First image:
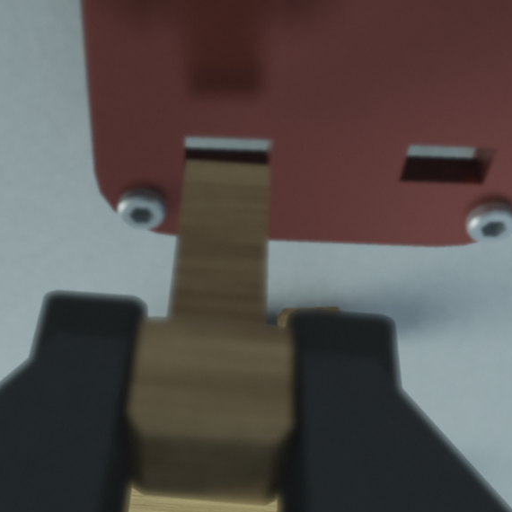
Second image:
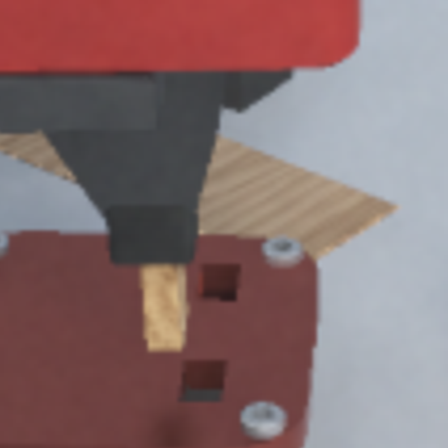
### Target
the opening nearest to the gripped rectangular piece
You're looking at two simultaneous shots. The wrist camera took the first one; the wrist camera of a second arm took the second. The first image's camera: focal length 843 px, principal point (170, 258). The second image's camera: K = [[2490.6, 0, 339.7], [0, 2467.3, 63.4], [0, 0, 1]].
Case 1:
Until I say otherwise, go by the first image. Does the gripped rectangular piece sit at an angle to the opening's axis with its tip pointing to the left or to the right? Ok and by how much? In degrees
right, 3°
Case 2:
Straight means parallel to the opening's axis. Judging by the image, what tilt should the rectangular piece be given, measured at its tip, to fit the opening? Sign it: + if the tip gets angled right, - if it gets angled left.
-3°
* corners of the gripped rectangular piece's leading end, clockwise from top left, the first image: (186, 158), (270, 163), (266, 195), (185, 189)
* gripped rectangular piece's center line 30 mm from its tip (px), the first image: (208, 437)
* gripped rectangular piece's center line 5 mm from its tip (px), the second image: (165, 299)
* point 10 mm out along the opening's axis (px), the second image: (201, 314)
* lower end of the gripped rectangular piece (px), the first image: (226, 177)
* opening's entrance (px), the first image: (227, 157)
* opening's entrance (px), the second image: (202, 380)
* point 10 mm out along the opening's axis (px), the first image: (227, 223)
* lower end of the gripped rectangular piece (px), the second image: (168, 332)
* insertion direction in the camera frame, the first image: [0.04, -0.77, 0.64]
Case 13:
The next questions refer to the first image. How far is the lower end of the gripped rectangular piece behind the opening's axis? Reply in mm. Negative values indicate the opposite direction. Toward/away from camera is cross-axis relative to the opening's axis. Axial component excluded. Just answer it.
-4.3
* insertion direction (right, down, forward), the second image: [0.00, 0.90, 0.44]
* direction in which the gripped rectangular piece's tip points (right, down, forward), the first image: [0.09, -0.74, 0.66]
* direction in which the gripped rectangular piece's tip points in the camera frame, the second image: [0.03, 0.87, 0.49]
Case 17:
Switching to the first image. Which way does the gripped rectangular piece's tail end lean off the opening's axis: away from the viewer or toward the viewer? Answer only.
toward
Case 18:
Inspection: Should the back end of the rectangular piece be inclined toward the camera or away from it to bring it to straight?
The back end should be inclined 2° away from the camera.
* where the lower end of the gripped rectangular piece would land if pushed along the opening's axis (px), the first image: (226, 128)
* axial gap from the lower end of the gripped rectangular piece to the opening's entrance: 7.5 mm
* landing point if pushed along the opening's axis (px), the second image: (169, 381)
